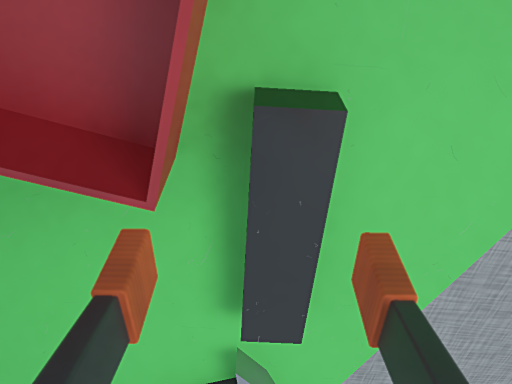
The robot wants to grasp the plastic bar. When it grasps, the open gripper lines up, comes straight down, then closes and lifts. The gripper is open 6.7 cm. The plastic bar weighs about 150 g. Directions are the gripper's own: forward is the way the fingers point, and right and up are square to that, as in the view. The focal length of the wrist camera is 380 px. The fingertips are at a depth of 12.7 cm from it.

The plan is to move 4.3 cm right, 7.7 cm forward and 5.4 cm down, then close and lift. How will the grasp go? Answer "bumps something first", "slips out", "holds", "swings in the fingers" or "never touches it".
bumps something first

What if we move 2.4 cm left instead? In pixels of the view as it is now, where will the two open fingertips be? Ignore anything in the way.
(82, 253) and (283, 256)

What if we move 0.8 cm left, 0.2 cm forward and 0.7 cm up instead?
(128, 234) and (333, 237)

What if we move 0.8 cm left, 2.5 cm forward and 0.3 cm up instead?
(147, 204) and (321, 206)

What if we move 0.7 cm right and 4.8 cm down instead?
(186, 342) and (353, 345)
